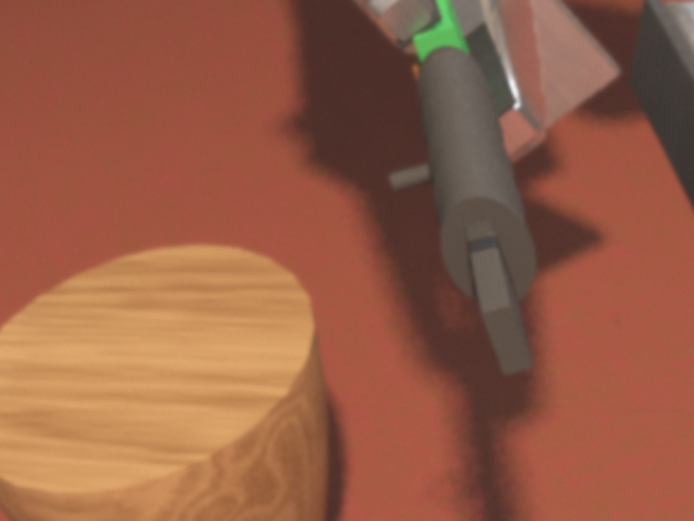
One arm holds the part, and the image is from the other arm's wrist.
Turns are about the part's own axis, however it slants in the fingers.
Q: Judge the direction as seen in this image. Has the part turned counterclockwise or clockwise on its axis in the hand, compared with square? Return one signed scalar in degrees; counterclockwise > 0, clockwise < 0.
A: -21

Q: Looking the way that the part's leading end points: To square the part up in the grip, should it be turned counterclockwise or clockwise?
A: clockwise
